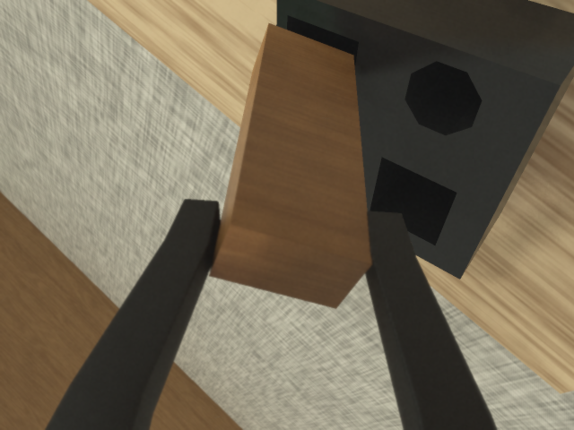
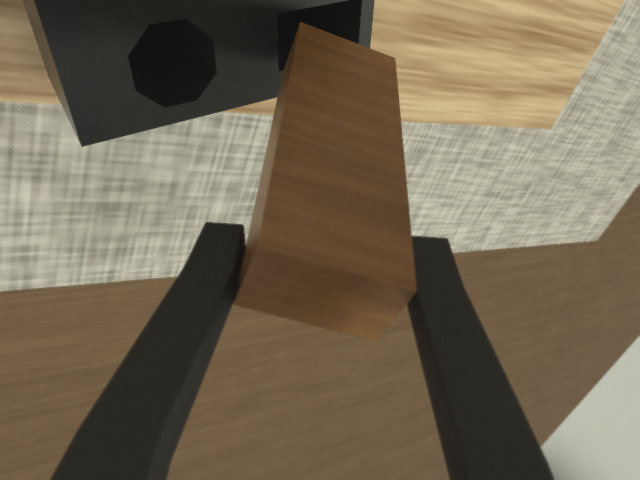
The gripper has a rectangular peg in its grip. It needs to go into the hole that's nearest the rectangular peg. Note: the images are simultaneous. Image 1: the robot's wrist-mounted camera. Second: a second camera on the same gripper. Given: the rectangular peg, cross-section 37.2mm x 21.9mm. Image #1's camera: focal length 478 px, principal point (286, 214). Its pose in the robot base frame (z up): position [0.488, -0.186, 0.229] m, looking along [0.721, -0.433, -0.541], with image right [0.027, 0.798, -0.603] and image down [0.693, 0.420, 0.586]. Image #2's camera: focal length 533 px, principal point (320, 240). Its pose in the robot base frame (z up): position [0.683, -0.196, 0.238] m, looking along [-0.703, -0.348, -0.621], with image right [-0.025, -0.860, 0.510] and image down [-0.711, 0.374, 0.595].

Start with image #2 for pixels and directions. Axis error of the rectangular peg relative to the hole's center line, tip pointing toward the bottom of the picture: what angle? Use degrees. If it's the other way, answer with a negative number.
-23
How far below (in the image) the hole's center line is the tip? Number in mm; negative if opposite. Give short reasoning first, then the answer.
Tip at (337, 66), hole at (320, 34)
Gap along the axis ≈ 19.1 mm
Pushed straight in, it lands at (312, 47)
Its miss has a component of 15.4 px toward the bottom of the picture
Scale that way ≈ 2.63 px/mm
Offset = 15.4 / 2.63 = 5.9 mm
Final answer: 5.9
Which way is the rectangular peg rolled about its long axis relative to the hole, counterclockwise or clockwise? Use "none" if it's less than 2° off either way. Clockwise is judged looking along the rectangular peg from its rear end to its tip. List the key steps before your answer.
Across its tip, its midline runs from (290, 49) to (382, 83)
Matched to the hole, that would run from (288, 63) to (387, 69)
So it's rolled about 18° clockwise
Final answer: clockwise
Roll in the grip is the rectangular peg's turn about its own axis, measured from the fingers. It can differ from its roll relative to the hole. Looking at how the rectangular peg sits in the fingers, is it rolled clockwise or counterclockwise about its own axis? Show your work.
Across its tip, its midline runs from (290, 49) to (382, 83)
Square in the fingers, that would run from (288, 63) to (387, 69)
So it's rolled about 18° clockwise
Final answer: clockwise
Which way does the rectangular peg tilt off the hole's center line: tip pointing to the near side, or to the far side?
far side
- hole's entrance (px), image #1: (319, 51)
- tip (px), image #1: (302, 62)
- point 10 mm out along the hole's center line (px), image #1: (307, 60)
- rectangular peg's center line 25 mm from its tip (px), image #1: (300, 94)
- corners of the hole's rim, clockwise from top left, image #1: (287, 15), (358, 41), (352, 87), (286, 60)
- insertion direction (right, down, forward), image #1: [0.60, -0.59, 0.54]
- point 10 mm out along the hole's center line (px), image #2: (333, 43)
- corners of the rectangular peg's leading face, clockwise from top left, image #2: (300, 21), (395, 58), (371, 106), (282, 74)
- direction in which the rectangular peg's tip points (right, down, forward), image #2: [0.06, -0.71, 0.70]
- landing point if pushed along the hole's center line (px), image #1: (327, 44)
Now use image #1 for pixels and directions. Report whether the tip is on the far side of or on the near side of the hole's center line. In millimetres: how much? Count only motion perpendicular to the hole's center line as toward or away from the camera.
5.8 mm to the near side
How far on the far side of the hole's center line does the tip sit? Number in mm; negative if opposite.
-5.8
